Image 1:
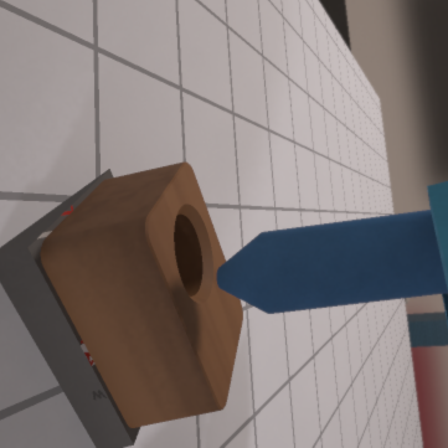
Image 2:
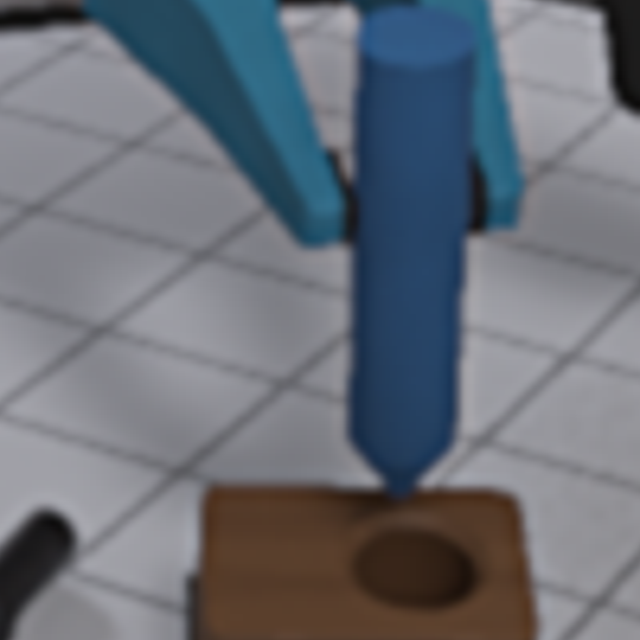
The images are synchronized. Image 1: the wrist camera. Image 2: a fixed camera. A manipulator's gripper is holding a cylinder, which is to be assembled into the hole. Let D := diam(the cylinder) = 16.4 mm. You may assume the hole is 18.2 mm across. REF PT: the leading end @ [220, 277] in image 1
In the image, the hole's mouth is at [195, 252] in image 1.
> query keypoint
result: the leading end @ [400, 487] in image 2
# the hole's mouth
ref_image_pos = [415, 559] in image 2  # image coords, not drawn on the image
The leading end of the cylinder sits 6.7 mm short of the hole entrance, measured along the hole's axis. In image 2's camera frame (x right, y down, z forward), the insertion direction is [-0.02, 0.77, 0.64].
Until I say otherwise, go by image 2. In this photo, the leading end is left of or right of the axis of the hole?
left
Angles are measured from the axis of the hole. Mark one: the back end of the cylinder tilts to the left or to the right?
left
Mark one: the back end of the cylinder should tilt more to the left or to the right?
right
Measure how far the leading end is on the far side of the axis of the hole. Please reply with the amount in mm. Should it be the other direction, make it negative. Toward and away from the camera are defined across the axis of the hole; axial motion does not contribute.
+8
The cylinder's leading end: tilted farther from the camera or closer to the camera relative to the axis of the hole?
closer
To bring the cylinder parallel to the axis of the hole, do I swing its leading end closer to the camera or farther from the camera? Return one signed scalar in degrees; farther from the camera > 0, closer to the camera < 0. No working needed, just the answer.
+3
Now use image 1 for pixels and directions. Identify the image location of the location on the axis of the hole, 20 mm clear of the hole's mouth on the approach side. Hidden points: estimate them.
[282, 233]
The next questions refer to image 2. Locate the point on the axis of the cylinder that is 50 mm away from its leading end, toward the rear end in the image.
[410, 201]
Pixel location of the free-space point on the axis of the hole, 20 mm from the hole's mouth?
[428, 457]
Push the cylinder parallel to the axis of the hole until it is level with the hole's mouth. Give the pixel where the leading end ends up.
[396, 520]
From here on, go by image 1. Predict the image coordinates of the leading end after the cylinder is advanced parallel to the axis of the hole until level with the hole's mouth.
[189, 284]
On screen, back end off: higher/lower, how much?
Lower, 5°
